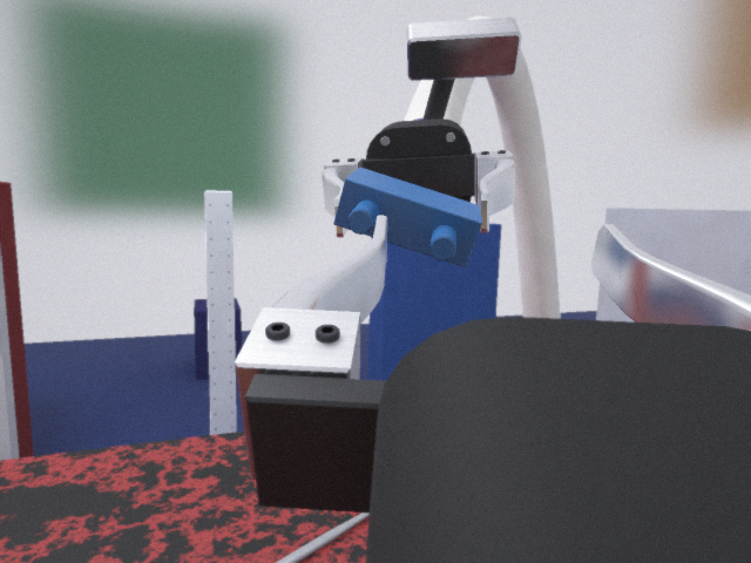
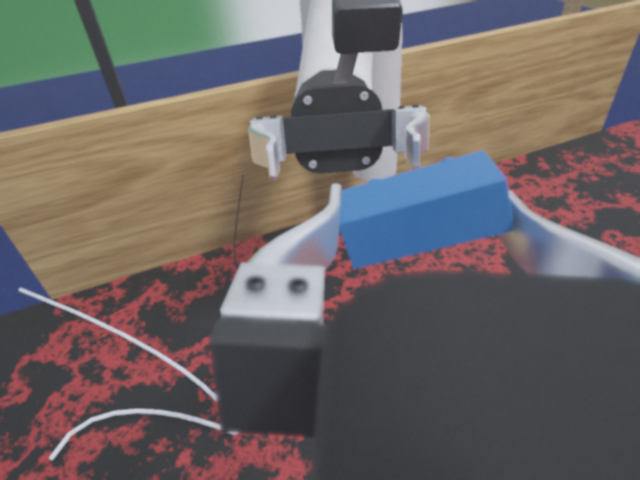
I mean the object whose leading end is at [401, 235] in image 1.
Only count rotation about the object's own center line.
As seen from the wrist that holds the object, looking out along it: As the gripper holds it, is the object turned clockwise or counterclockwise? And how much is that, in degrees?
20 degrees counterclockwise

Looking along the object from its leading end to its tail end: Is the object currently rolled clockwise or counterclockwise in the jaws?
Clockwise

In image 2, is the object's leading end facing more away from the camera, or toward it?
Away
